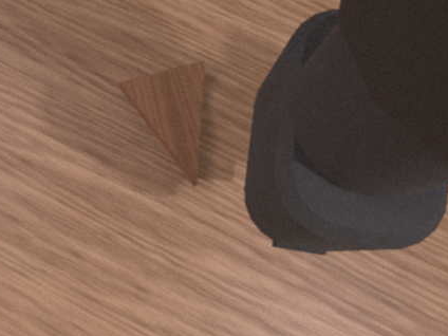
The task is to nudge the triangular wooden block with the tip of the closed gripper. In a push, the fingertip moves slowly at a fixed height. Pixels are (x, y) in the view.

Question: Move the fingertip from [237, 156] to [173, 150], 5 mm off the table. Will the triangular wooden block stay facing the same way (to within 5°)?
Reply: No

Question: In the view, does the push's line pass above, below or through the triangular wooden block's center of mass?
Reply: Below it

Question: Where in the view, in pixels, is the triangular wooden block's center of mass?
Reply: [172, 110]
